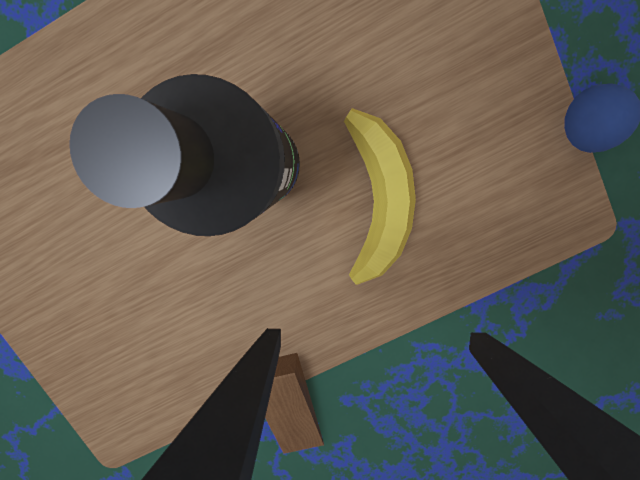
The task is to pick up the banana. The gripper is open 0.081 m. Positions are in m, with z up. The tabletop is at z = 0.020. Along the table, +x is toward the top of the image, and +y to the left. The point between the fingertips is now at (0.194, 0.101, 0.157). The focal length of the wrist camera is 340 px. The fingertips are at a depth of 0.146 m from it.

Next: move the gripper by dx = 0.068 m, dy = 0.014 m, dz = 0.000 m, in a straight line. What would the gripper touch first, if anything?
The bottle
